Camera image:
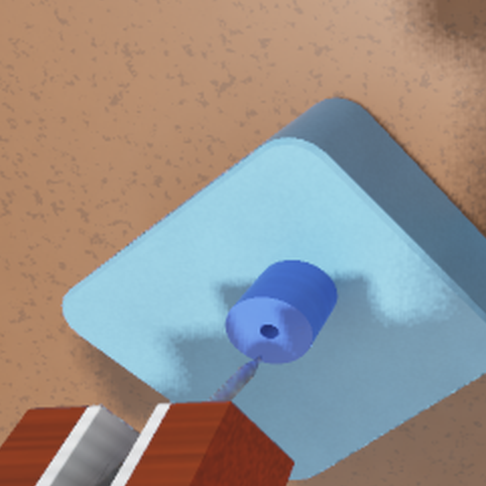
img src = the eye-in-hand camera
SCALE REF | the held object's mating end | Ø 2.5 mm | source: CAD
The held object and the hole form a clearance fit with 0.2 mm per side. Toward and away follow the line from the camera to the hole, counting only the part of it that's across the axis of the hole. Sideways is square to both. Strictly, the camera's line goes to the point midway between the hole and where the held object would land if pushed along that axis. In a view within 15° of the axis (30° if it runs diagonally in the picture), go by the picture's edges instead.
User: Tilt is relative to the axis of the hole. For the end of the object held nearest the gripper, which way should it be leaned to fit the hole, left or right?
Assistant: right
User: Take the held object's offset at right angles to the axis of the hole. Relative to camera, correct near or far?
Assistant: Near
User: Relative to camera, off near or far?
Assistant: Far
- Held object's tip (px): (261, 356)
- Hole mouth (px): (269, 331)
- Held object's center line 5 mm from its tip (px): (241, 377)
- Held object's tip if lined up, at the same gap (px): (265, 337)
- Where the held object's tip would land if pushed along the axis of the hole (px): (265, 351)
